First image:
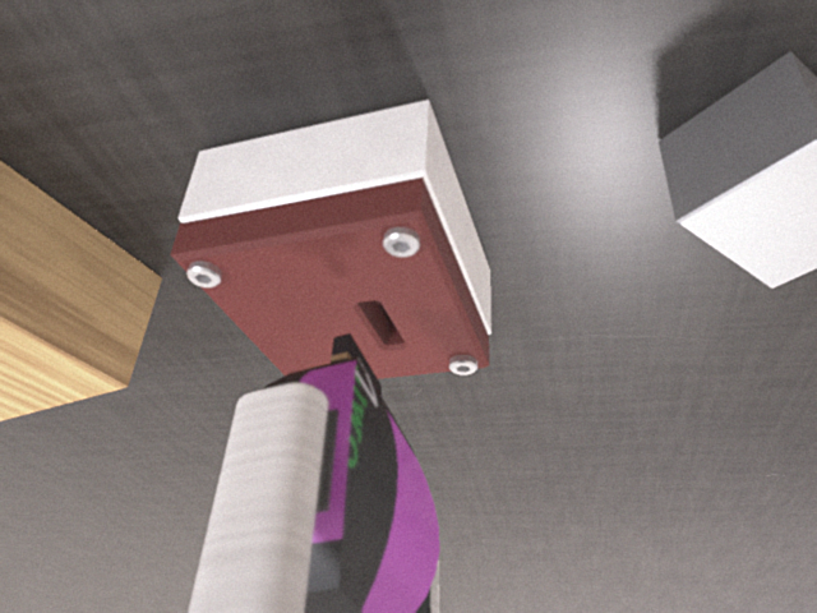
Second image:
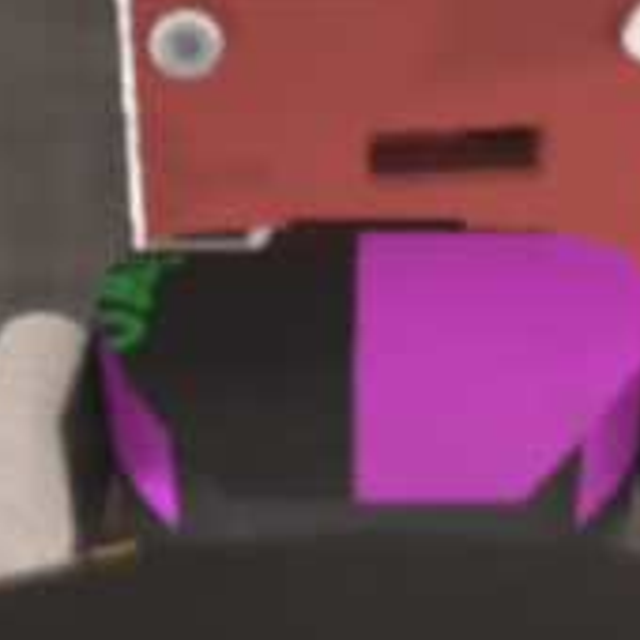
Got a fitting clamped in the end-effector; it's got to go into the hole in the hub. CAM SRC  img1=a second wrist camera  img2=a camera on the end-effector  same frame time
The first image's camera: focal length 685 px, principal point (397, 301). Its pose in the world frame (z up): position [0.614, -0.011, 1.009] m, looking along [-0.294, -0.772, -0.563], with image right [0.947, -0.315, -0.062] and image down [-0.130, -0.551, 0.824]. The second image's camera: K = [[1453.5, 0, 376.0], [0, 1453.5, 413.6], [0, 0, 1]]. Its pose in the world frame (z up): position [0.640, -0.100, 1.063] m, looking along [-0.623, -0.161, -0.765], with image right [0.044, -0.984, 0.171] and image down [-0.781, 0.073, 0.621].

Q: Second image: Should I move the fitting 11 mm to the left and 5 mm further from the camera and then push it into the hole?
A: No. That move goes the wrong way. Swing the fitting's tail end 7° to the right and 9° further from the camera, pivoting on its tip. Roll it 2° clockwise, as seen from its tail end. Move the fitting 11 mm to the right and 5 mm further from the camera. Then guide it straight in.

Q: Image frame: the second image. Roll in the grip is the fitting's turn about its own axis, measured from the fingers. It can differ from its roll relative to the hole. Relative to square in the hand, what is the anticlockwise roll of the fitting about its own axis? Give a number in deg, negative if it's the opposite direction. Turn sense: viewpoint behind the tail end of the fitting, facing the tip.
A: 0
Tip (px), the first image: (358, 361)
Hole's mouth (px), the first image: (381, 327)
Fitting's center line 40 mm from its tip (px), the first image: (343, 545)
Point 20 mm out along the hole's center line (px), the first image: (374, 404)
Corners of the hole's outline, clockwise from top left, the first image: (355, 305), (378, 302), (405, 346), (384, 349)
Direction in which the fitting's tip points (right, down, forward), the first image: [0.02, -0.70, 0.72]
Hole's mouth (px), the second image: (458, 155)
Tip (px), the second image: (376, 232)
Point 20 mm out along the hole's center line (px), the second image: (501, 251)
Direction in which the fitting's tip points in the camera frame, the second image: [0.00, -0.54, 0.84]
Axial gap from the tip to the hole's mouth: 16 mm
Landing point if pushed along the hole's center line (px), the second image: (351, 156)
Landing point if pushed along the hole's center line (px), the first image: (365, 298)
